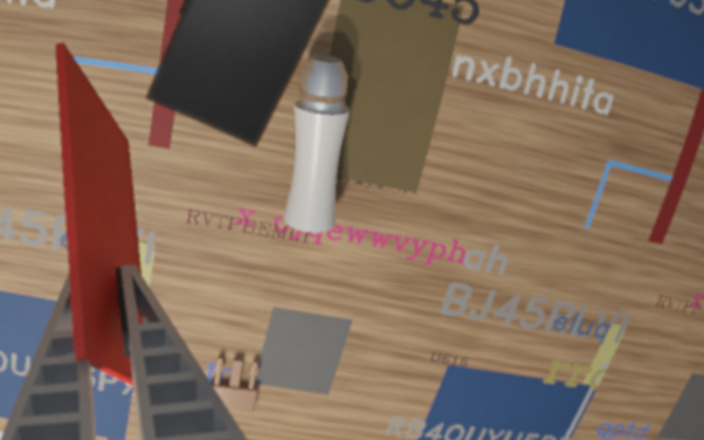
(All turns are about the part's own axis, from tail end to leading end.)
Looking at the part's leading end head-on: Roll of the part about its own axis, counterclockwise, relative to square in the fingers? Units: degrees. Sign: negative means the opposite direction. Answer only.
-16

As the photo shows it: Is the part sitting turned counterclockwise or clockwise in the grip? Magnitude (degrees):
Counterclockwise, 16°
